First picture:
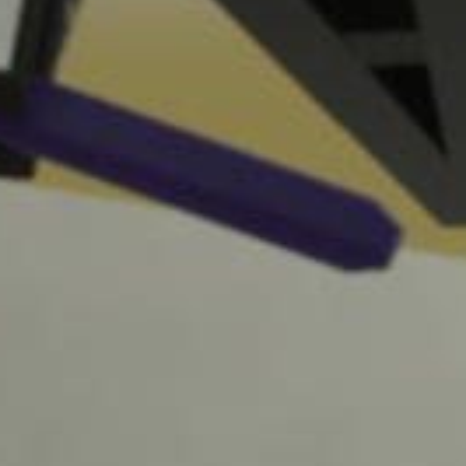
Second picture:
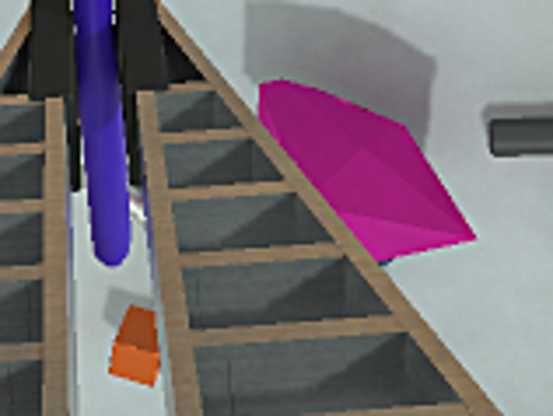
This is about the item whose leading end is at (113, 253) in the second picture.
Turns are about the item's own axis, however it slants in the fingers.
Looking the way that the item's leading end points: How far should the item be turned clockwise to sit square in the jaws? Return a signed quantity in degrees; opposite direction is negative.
-7.7
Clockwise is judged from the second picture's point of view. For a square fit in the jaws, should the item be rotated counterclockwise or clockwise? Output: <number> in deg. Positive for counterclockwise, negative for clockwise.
7.7
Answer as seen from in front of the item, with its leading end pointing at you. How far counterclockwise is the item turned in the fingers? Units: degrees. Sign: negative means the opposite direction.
7.7
